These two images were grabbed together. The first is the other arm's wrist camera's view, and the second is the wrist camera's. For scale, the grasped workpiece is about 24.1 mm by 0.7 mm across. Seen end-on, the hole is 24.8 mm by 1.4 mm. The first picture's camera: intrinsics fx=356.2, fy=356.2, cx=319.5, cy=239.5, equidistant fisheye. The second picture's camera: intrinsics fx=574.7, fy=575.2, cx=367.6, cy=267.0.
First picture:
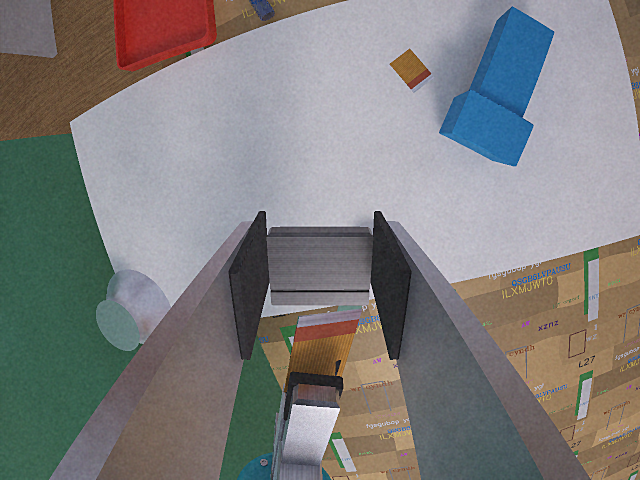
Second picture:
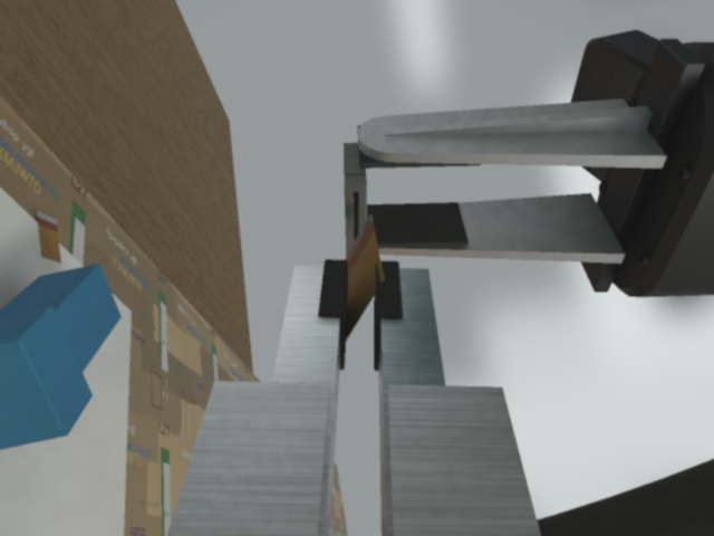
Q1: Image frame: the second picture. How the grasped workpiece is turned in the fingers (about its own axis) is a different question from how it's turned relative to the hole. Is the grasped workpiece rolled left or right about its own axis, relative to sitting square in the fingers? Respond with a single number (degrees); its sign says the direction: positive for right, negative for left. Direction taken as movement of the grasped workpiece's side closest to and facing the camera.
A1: 26

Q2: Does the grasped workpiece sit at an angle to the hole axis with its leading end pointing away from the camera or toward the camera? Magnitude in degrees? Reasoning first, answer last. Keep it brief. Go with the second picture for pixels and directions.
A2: If it were straight, the grasped workpiece would be seen about 42° from end-on
It's seen about 31° from end-on
Its rear end leans 42 - 31 = 11° toward the camera, so its leading end points away from the camera
So: 11 degrees away

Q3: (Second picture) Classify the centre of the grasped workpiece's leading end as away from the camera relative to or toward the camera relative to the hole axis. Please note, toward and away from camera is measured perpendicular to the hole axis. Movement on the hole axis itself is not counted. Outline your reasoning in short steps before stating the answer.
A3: The second picture: leading end at [352, 247], hole at [356, 225]
The first picture: leading end at [331, 312], hole at [319, 300]
Let g be the gap along the axis, d the offset away from the second picture's camera, and s the offset to the right in the second picture
s ≈ -1.3 mm
In the second picture it looks 6.4 mm out along the axis: 0.64 g + 0.77 d = 6.4
In the first picture it looks 4.0 mm out along the axis: 0.84 g + 0.01 d + 0.54 s = 4.0
Solving: g = 5.6 mm, d = 3.7 mm
So: away

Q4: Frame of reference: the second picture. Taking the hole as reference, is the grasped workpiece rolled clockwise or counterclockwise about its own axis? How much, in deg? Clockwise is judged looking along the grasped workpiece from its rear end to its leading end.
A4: 27 degrees clockwise

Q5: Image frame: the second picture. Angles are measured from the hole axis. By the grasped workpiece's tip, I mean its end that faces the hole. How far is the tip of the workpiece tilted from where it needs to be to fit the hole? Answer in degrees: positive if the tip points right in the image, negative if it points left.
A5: -3°

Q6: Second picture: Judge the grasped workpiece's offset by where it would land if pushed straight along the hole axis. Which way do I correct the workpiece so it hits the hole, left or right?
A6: right

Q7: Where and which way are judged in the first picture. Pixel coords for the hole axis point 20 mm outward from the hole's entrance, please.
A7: [319, 348]

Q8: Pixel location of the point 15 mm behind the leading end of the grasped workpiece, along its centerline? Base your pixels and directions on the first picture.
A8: [322, 348]

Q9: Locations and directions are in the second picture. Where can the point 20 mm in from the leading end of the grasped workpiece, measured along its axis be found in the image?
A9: [357, 284]

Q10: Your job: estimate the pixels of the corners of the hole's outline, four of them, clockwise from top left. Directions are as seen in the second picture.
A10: [353, 192], [358, 192], [358, 255], [354, 255]

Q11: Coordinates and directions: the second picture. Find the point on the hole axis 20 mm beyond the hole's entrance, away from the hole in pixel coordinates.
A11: [357, 271]

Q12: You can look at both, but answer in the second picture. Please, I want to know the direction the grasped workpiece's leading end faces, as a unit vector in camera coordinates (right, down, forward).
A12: [-0.09, -0.54, 0.84]

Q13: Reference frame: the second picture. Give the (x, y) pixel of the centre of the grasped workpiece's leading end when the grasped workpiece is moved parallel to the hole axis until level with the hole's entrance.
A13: [352, 235]

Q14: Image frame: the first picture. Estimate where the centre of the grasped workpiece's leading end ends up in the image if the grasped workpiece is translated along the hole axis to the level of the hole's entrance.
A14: [332, 298]
